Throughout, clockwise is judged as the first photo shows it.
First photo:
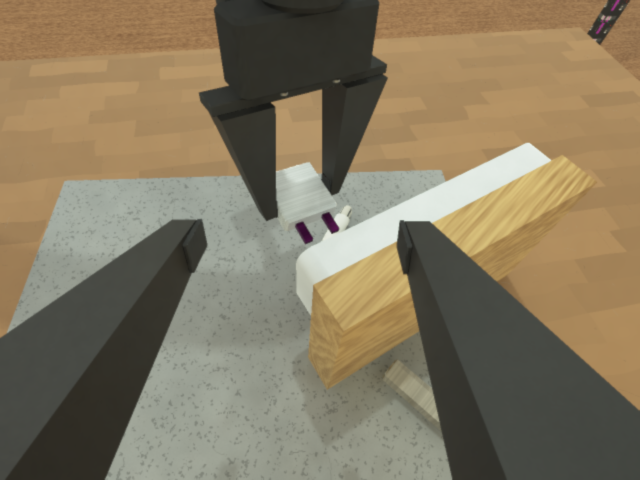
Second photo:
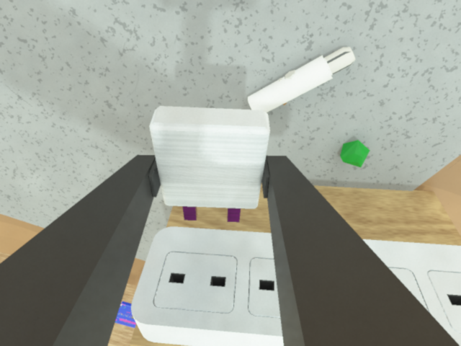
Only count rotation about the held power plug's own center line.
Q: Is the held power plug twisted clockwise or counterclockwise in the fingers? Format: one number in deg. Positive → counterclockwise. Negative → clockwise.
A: 0
